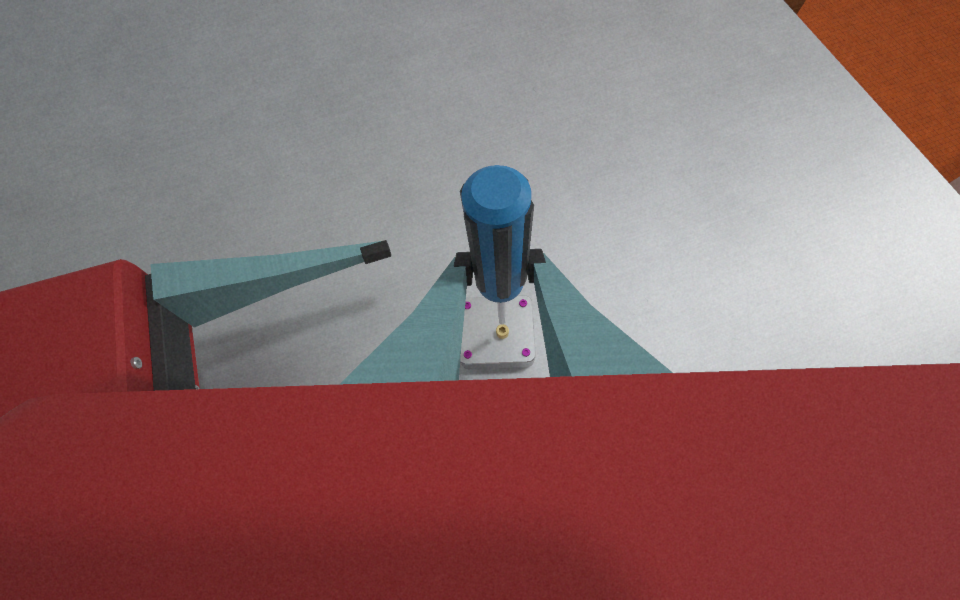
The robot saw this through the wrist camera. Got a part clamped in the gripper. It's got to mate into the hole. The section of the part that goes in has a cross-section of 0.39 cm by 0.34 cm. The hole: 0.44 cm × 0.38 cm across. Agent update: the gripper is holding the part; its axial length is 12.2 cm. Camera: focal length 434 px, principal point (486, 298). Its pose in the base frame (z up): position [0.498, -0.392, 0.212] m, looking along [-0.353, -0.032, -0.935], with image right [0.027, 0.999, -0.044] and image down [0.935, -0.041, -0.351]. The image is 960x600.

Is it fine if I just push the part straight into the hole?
Yes. It's lined up and straight, so slide it straight in.
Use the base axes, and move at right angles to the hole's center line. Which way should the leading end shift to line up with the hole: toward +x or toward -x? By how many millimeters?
0 mm
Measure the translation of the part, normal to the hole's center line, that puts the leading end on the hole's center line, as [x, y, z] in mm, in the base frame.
[0.0, 0.0, 0.0]
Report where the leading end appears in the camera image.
(502, 321)
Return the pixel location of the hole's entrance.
(502, 330)
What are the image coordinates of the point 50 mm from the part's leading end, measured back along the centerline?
(500, 286)
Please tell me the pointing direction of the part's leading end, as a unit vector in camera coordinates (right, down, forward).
[0.05, 0.35, 0.93]
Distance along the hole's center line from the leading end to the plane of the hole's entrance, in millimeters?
16 mm
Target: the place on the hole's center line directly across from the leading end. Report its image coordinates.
(502, 321)
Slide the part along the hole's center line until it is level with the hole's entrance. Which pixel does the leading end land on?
(502, 330)
